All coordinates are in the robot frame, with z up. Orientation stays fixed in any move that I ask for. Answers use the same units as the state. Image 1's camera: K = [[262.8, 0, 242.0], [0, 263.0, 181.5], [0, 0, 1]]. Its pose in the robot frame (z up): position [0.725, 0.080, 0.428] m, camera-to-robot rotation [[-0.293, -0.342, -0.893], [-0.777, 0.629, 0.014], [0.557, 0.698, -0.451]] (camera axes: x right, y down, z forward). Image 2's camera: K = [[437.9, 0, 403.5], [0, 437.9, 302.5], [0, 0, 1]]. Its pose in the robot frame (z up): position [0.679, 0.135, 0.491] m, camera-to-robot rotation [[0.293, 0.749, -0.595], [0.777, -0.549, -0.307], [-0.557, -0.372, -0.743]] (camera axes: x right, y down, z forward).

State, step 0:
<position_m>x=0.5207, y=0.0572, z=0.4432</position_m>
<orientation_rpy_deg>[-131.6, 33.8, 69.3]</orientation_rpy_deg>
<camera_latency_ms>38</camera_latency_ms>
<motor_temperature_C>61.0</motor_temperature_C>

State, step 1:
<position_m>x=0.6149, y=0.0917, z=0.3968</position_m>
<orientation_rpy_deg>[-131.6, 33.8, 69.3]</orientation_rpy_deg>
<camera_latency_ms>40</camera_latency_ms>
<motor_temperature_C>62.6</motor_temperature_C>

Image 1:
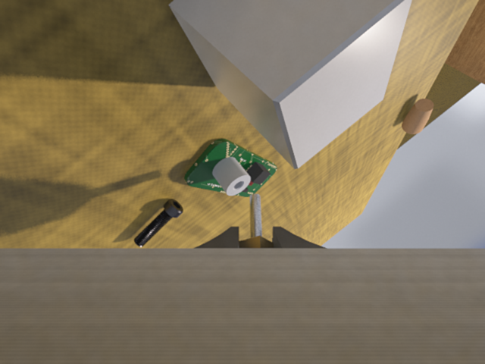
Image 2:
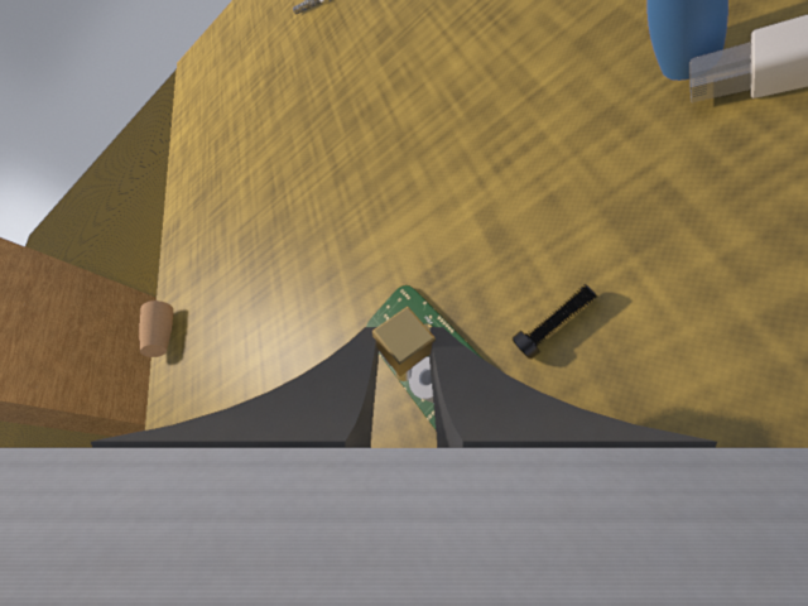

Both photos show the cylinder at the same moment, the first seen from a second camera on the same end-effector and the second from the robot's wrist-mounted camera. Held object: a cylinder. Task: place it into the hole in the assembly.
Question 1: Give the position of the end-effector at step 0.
x=0.5207, y=0.0572, z=0.4432
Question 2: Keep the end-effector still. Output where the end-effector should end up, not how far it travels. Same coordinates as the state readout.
x=0.6149, y=0.0917, z=0.3968
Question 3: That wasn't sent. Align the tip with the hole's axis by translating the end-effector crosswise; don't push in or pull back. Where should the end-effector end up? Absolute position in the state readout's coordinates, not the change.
x=0.6151, y=0.0945, z=0.3968
